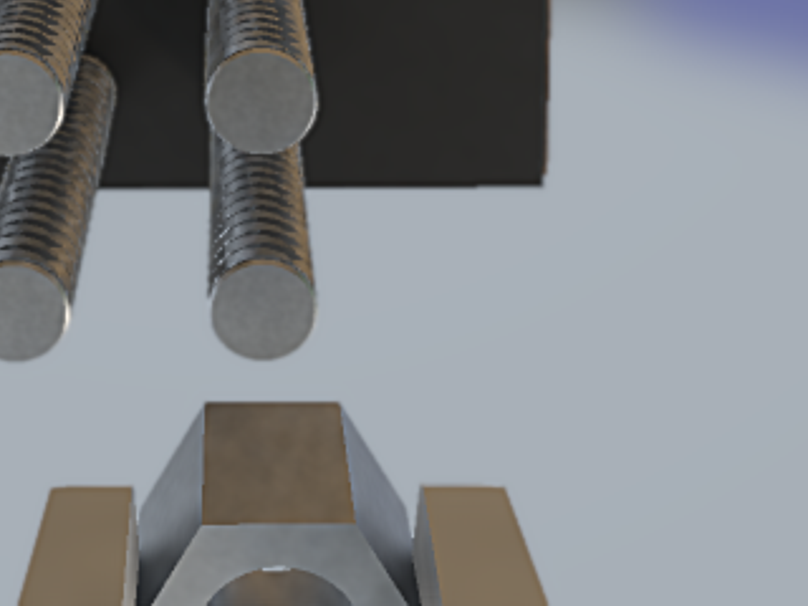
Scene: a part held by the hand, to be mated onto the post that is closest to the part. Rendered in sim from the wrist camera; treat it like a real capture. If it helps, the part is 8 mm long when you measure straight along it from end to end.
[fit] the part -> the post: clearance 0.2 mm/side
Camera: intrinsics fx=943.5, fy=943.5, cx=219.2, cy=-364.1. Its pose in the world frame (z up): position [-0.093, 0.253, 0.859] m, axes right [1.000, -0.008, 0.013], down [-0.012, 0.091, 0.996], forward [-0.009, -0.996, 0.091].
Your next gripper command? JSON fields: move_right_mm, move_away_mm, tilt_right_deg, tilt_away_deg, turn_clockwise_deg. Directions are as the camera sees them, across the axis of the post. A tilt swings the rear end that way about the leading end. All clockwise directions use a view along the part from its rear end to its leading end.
{"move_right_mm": -0.1, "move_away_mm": 0.0, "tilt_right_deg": 0, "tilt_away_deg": 0, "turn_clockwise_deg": 0}
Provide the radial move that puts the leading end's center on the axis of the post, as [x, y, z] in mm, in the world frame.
[-0.1, 0.0, 0.0]
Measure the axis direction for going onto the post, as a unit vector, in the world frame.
[0.00, -1.00, 0.00]
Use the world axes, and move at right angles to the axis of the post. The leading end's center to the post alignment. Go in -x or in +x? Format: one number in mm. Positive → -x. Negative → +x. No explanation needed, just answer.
0.1
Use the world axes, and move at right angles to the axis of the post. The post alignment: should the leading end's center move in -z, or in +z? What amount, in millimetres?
0.0 mm
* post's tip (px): [262, 313]
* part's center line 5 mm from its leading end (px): [276, 581]
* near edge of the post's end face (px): [260, 261]
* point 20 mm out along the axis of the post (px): [274, 557]
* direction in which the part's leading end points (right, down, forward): [0.01, -0.09, 1.00]
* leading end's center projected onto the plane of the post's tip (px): [263, 313]
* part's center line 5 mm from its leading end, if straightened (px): [276, 581]
